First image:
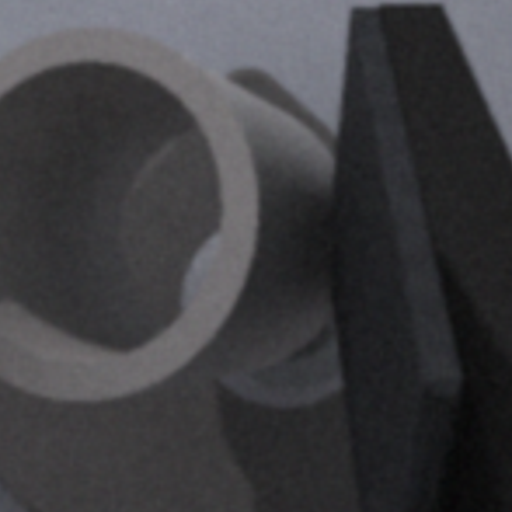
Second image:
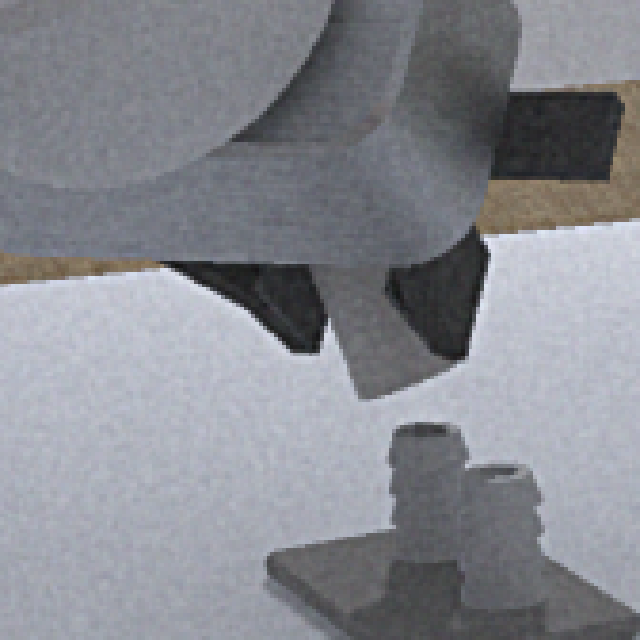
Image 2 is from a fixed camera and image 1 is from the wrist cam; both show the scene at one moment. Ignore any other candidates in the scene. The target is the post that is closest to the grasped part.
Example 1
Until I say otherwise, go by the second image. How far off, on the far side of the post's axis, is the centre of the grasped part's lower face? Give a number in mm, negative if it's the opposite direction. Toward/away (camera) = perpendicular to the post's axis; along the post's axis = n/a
7.5

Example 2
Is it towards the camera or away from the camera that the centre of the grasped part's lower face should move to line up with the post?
towards

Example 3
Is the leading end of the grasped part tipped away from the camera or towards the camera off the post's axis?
towards

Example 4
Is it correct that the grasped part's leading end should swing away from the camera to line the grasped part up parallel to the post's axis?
yes

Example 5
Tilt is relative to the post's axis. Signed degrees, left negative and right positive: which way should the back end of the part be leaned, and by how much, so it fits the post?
+17°

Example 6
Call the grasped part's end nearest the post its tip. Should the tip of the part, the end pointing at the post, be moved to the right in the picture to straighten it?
No

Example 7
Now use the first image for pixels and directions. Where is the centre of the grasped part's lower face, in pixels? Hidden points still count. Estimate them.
x=223, y=232

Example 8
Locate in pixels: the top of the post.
x=289, y=307

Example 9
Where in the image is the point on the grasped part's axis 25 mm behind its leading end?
x=109, y=212

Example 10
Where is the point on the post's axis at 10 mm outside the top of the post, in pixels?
x=304, y=310

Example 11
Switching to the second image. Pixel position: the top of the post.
x=426, y=430

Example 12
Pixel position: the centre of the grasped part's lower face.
x=409, y=381

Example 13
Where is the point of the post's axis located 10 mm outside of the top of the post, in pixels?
x=423, y=378

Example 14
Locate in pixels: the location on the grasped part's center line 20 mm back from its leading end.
x=372, y=281

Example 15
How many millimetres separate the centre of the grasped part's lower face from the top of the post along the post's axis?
7.5 mm

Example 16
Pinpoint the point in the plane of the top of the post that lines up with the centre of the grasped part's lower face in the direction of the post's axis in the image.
x=411, y=420

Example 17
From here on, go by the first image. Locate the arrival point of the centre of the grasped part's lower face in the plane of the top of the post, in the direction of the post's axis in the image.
x=218, y=235
